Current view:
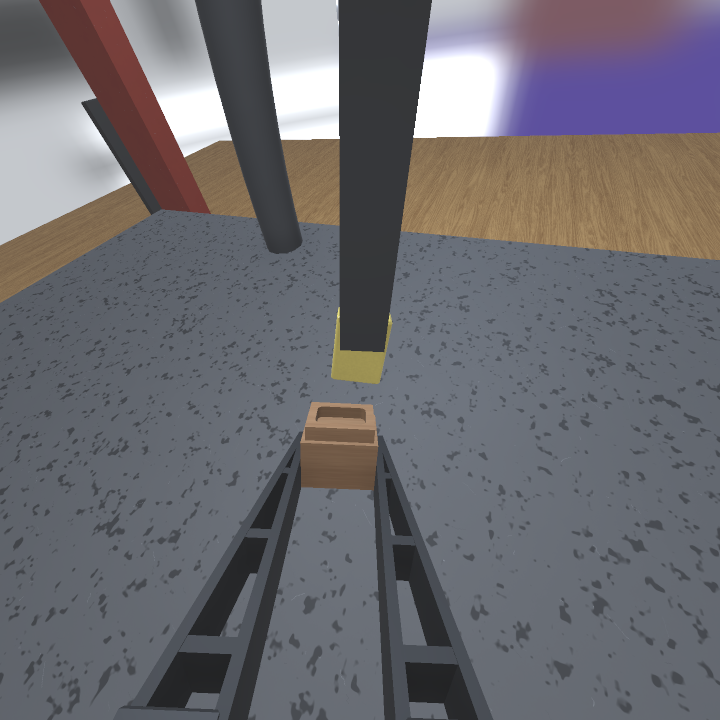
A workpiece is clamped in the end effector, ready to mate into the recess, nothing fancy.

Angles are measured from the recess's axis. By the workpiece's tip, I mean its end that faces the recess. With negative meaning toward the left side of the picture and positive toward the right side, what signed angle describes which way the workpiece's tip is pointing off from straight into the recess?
-4.3°

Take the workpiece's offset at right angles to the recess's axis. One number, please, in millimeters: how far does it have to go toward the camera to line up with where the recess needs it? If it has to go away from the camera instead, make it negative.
+1.5 mm

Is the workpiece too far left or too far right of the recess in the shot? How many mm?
Right, 4.6 mm

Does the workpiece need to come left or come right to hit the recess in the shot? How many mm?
Left, 4.6 mm

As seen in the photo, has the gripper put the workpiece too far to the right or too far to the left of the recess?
It has put it too far to the right.

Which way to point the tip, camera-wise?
Toward the camera.
